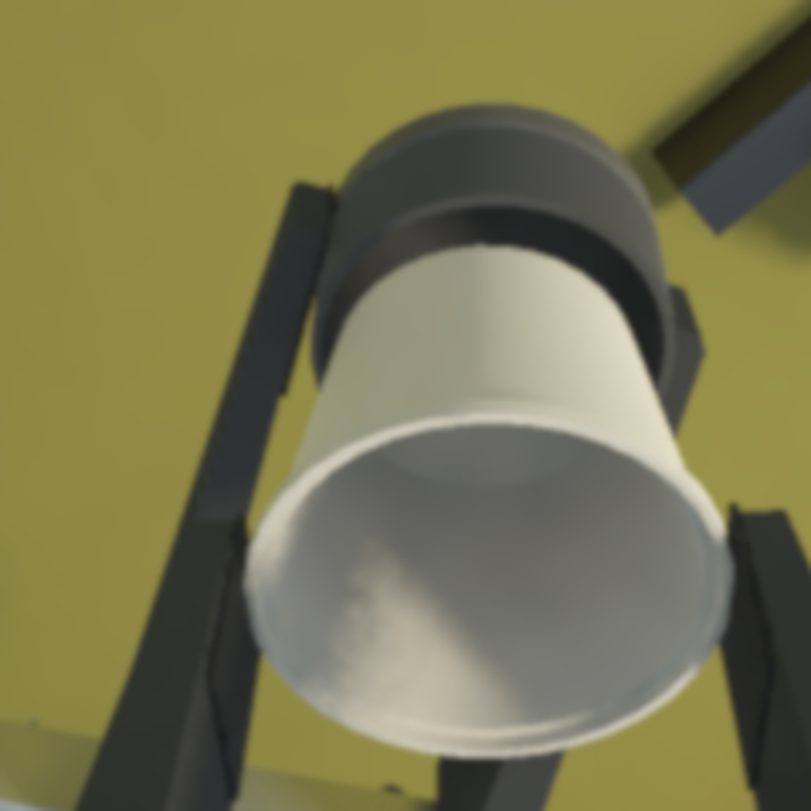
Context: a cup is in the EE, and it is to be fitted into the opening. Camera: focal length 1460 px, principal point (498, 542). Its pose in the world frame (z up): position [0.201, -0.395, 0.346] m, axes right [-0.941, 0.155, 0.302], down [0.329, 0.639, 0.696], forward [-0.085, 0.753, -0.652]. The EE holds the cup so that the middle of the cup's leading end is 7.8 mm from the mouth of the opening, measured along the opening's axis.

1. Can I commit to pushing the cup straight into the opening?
Not yet. Move the cup 0.28 cm farther from the camera. Then push it straight in.
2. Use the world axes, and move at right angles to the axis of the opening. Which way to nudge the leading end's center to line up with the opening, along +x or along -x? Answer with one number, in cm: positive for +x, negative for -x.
-0.05
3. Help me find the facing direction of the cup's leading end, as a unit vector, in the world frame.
[-0.27, 0.11, -0.96]
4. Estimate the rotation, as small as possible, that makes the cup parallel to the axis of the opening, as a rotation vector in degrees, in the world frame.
[0, 0, 0]
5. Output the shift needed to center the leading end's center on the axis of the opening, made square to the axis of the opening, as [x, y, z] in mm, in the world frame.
[-0.5, 2.9, 0.5]
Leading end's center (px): (485, 376)
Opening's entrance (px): (493, 356)
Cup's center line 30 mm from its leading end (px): (488, 546)
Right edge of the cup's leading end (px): (634, 373)
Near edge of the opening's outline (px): (490, 205)
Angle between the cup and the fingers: 4.4°
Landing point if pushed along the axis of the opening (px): (484, 339)
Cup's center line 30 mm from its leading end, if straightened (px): (488, 546)
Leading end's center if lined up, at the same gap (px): (494, 394)
